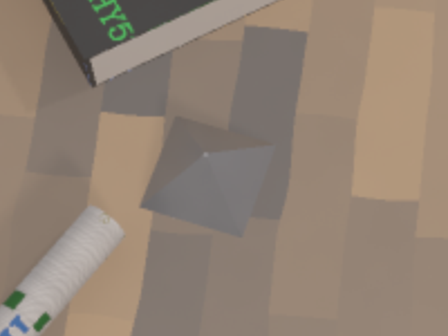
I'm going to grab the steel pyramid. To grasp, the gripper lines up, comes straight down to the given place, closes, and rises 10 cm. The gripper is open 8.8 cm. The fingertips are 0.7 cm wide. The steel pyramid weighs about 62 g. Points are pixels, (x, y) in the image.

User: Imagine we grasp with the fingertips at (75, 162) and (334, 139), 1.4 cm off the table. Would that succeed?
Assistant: No
